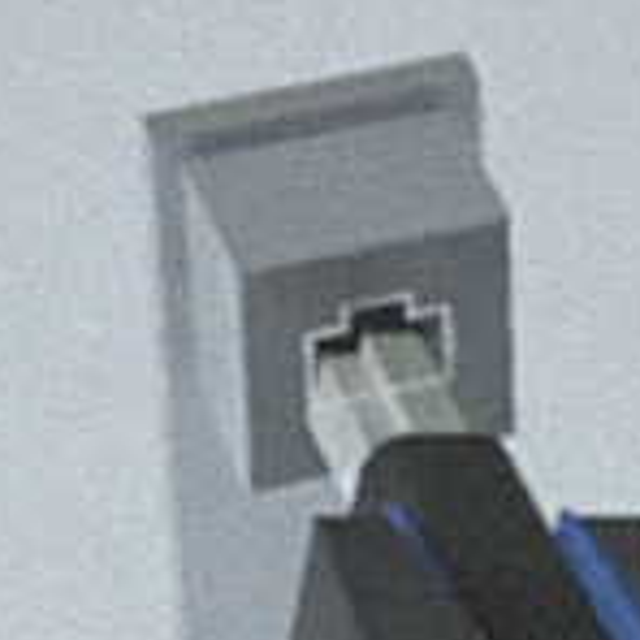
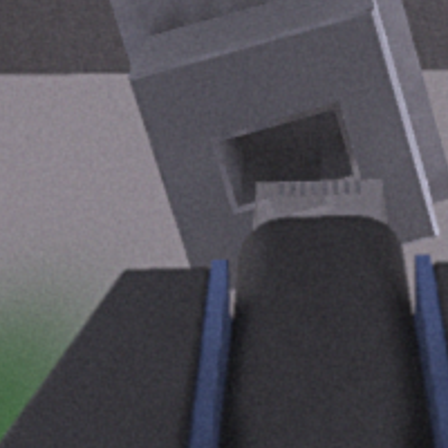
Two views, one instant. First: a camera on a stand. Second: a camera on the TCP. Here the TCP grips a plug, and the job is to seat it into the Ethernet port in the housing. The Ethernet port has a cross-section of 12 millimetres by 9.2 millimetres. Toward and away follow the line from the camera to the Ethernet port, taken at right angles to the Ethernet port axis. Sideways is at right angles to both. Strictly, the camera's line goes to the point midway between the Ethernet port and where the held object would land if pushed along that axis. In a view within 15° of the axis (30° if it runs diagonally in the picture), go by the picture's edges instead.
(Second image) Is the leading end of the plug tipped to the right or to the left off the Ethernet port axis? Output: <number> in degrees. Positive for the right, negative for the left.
-0.4

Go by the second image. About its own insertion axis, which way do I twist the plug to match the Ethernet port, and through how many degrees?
Counterclockwise, through 14.7 degrees.

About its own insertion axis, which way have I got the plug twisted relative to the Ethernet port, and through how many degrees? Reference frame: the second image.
Clockwise, through 14.7 degrees.

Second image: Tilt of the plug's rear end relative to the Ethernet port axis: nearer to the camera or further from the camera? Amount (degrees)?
1.3° further

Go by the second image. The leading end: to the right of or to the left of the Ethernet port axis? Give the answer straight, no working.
right

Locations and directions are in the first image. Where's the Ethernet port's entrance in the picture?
(379, 356)

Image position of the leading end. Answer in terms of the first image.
(378, 387)

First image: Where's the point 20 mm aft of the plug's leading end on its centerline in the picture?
(446, 521)

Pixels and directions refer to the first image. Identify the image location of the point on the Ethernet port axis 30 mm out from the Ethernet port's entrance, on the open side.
(481, 562)

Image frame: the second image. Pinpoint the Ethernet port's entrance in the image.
(285, 158)

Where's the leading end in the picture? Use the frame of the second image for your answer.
(320, 213)

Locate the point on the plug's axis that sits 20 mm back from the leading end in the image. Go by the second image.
(322, 304)

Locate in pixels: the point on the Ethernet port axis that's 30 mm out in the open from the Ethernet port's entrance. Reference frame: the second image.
(278, 275)

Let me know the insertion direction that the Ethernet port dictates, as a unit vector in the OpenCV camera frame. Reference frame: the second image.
[0.00, -0.22, 0.98]

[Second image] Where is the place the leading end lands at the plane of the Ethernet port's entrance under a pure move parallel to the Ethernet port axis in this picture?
(319, 183)

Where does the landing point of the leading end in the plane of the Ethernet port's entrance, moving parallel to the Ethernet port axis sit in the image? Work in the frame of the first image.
(350, 331)

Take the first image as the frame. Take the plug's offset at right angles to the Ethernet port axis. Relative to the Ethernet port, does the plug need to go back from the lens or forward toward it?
Back from the lens, 4.1 mm.

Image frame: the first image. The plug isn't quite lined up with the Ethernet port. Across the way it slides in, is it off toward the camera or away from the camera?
toward

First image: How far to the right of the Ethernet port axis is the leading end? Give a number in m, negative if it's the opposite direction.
-0.0013
